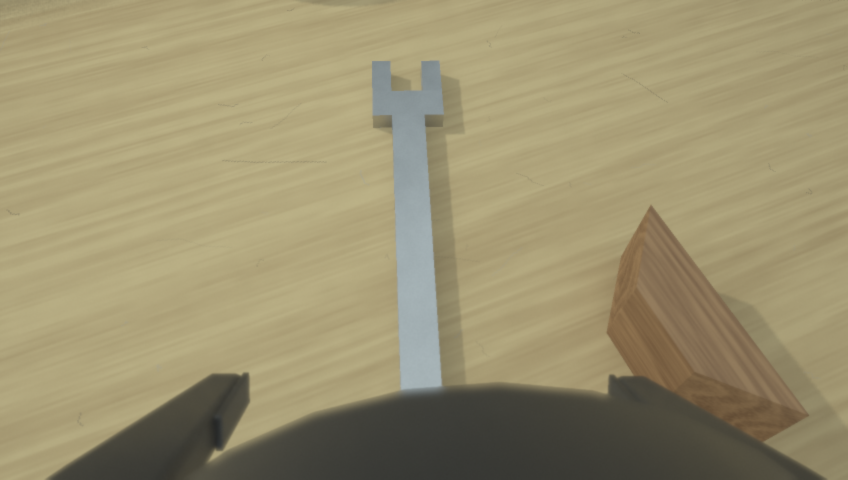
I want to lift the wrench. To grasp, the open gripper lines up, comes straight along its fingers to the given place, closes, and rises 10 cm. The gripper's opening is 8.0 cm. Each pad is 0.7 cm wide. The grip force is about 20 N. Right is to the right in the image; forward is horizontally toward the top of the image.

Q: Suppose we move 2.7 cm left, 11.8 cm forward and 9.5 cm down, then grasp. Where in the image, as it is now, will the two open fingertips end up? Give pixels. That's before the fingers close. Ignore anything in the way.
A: [263, 191] and [449, 194]

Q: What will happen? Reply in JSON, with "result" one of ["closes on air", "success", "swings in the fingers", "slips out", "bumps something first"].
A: {"result": "success"}
